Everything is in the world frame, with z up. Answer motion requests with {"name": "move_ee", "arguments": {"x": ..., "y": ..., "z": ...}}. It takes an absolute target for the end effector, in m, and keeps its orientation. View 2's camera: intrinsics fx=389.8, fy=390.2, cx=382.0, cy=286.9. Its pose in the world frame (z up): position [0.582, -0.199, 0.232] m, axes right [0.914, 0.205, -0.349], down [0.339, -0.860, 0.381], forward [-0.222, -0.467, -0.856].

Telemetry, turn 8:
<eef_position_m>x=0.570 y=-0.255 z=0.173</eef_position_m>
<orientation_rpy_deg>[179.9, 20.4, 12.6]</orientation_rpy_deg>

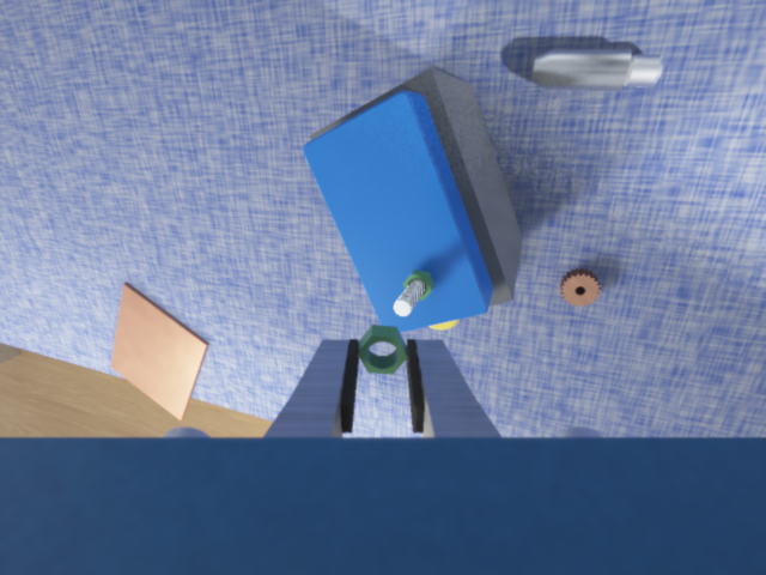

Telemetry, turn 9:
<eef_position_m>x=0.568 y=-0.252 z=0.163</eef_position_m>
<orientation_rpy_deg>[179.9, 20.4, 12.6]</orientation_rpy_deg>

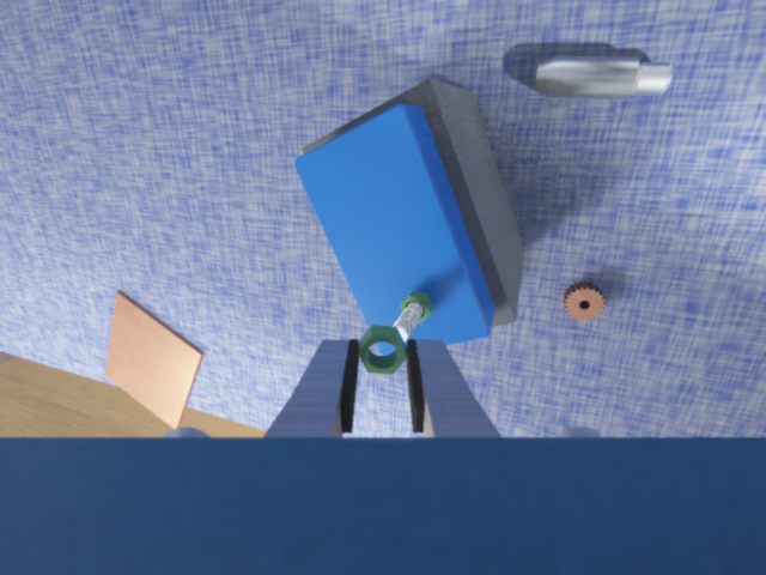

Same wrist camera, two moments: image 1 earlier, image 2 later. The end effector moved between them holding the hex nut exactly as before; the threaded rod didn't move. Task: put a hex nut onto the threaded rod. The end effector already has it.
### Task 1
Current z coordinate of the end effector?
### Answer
0.163
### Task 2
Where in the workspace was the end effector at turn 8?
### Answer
x=0.570 y=-0.255 z=0.173
